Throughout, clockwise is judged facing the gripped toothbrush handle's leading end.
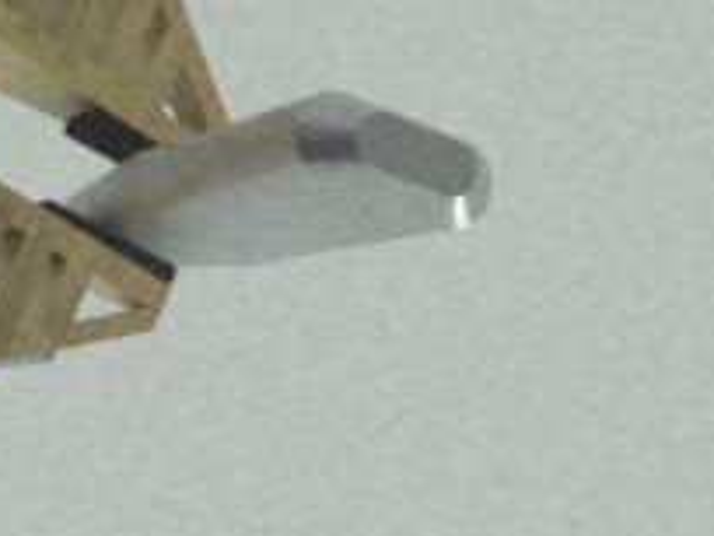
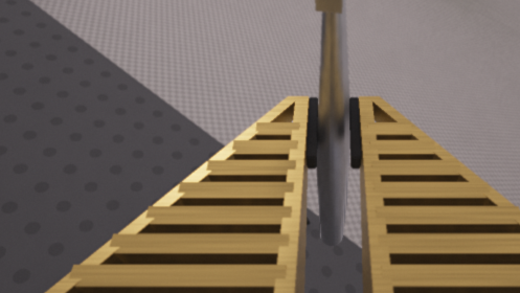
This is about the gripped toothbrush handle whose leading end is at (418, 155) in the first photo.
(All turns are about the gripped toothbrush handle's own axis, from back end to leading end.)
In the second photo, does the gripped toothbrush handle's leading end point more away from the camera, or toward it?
away
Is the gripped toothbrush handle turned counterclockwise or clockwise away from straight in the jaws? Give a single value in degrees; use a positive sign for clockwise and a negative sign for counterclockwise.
-8
